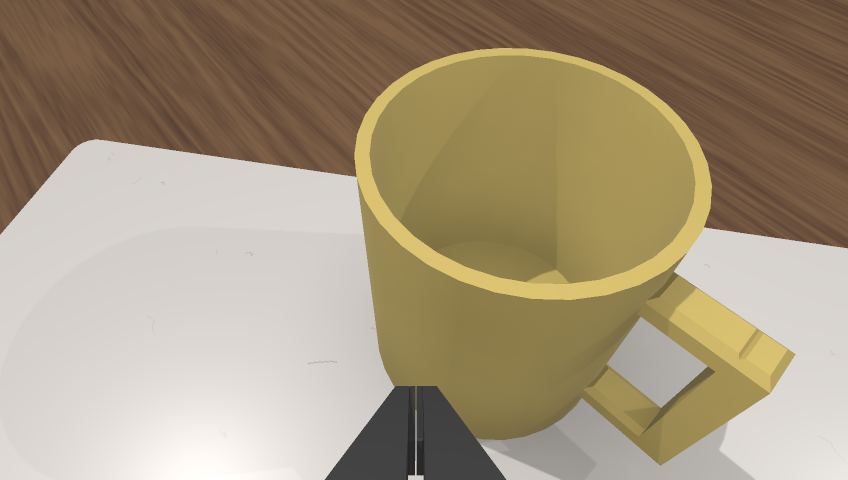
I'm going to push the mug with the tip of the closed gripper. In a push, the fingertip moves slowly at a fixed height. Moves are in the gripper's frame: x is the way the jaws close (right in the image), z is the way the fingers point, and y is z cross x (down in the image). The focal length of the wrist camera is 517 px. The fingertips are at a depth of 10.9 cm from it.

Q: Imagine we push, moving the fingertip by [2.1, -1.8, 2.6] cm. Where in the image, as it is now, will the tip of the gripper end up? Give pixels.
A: [499, 275]

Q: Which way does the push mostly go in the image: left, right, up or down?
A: up

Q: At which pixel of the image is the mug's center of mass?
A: [514, 282]

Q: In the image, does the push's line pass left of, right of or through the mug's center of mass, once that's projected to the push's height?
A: Through it

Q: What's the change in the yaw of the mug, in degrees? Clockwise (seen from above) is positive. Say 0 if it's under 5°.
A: 0

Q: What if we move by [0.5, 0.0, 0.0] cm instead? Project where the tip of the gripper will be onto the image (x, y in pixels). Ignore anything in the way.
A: [441, 401]

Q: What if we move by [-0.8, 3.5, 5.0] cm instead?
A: [390, 401]

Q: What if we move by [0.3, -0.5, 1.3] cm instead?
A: [431, 350]
